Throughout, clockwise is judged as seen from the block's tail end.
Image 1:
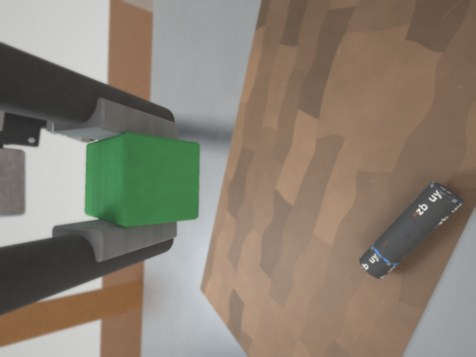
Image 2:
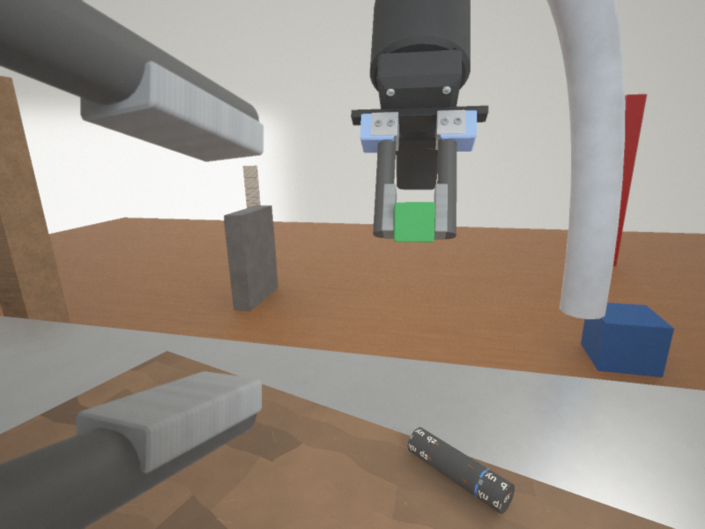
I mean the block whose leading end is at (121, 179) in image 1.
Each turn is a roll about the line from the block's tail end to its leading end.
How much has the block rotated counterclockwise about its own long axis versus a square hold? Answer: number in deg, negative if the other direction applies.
-1
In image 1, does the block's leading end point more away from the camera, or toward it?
Away
